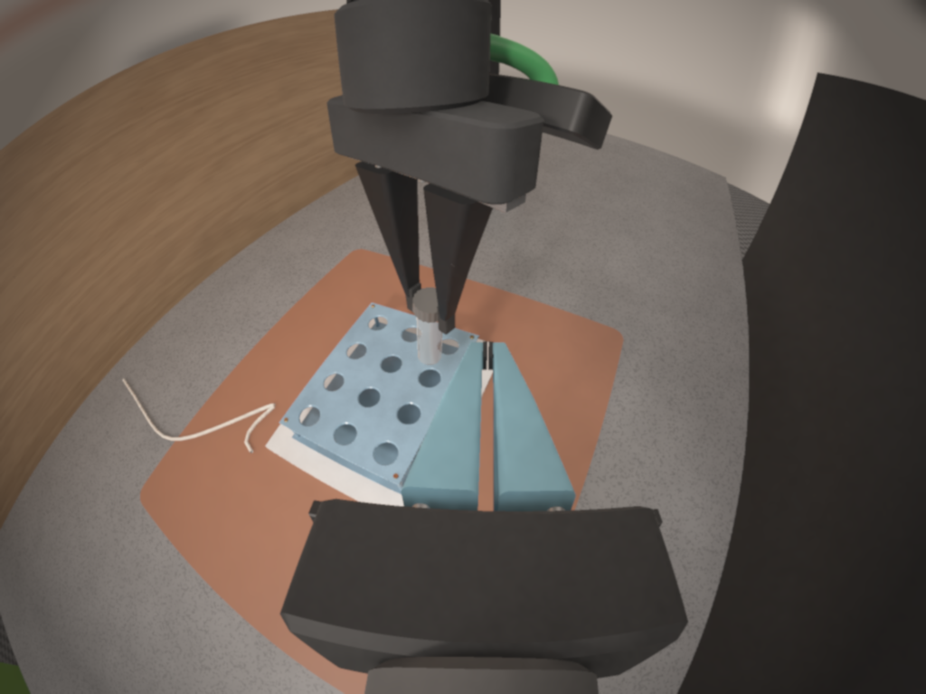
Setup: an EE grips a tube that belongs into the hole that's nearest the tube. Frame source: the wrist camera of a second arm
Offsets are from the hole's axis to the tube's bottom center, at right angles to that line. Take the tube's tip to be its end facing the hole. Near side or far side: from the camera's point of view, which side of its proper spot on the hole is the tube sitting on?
Near side
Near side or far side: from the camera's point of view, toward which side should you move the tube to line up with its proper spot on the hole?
Far side
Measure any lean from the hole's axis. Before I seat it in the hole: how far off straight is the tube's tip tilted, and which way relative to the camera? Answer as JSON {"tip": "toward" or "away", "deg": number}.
{"tip": "away", "deg": 5.2}
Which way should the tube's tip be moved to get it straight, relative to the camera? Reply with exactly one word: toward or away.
toward
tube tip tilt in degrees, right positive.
-4.2
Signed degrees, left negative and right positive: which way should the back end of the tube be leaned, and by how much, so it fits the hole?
-4.2°
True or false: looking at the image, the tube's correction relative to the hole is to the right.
False
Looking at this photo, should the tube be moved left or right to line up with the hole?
It should be moved left.
